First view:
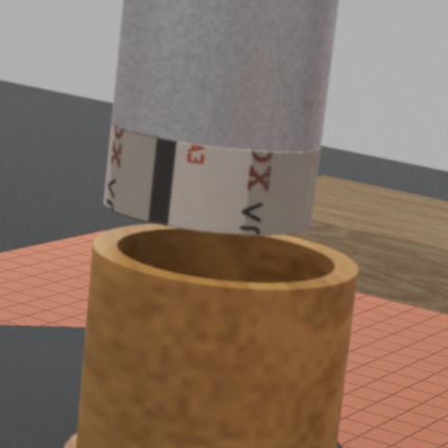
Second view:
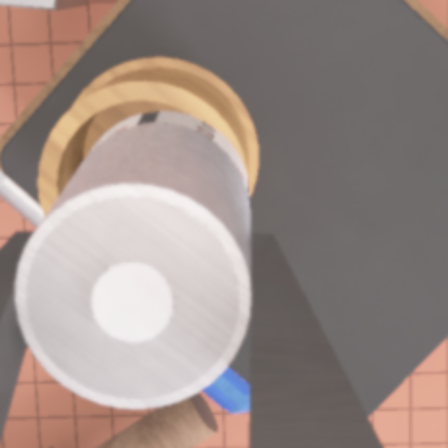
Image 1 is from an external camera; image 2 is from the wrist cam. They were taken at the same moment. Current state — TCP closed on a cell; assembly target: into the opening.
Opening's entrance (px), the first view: x=226, y=254
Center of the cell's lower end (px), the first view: x=207, y=215
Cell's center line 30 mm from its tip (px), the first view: x=228, y=25
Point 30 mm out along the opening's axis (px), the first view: x=246, y=64
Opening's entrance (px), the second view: x=143, y=186
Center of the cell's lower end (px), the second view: x=164, y=194
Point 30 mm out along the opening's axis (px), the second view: x=124, y=220
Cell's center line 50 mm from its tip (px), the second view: x=140, y=275
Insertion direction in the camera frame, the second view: [0.02, -0.19, 0.98]
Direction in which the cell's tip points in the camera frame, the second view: [0.01, -0.23, 0.97]
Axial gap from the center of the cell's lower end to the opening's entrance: 5.3 mm
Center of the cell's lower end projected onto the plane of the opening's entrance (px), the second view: x=166, y=189
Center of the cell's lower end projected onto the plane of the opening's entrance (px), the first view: x=204, y=247
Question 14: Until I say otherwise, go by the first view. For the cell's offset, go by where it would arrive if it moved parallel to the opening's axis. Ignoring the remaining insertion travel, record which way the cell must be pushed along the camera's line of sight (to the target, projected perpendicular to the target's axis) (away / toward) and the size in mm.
Toward, 3.0 mm
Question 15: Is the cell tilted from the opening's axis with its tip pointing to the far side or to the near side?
Near side
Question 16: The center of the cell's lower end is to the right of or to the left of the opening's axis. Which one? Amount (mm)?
Left, 3.6 mm
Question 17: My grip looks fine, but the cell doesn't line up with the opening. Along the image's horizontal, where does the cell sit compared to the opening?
To the left of it.
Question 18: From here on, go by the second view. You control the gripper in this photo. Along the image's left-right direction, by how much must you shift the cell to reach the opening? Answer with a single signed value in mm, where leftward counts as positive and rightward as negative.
+4.7 mm
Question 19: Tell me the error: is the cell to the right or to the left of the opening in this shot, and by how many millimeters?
To the right, 4.7 millimeters
